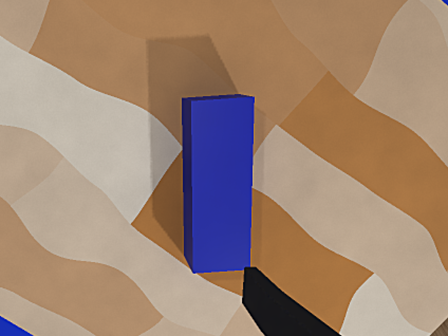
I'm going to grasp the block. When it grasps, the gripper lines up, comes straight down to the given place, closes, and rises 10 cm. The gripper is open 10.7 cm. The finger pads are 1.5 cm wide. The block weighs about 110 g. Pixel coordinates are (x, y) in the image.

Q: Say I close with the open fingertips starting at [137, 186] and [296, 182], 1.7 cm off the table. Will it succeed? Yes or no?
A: Yes
